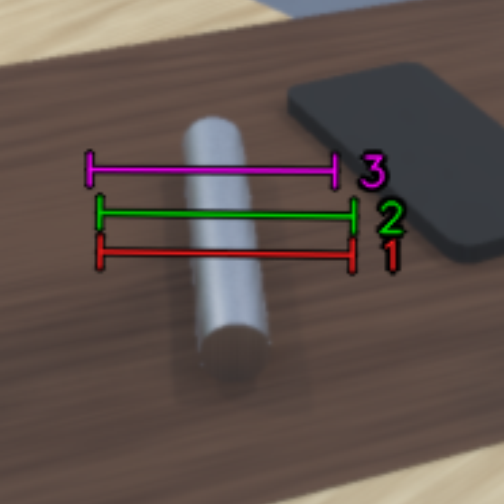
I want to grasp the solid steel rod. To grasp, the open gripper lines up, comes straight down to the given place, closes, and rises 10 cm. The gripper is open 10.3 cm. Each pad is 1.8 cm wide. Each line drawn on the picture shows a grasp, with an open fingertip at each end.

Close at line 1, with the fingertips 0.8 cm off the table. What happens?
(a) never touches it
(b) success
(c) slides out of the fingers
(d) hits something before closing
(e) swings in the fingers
b
